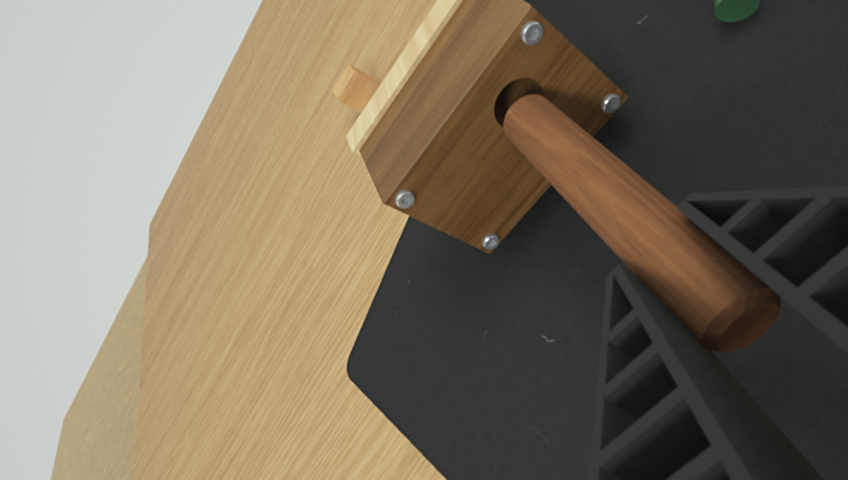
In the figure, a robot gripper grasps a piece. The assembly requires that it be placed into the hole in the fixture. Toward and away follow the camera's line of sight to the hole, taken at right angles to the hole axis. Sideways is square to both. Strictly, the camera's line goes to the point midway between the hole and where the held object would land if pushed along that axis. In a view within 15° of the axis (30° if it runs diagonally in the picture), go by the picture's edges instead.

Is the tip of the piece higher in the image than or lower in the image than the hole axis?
lower
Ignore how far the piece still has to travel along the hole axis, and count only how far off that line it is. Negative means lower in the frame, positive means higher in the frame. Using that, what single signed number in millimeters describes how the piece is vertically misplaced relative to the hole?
-1.6 mm
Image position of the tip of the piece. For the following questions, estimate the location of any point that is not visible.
[524, 117]
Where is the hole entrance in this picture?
[519, 104]
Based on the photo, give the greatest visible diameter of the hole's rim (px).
57 px
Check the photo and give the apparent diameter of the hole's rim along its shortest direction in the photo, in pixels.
44 px
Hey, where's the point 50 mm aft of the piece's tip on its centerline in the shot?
[616, 203]
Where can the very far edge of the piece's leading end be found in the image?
[536, 127]
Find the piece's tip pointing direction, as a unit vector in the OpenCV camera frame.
[-0.30, -0.60, 0.74]
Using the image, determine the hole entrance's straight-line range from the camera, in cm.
17.7 cm
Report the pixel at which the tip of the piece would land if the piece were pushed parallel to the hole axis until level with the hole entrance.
[514, 107]
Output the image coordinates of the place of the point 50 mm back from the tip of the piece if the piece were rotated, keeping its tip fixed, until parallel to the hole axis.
[616, 203]
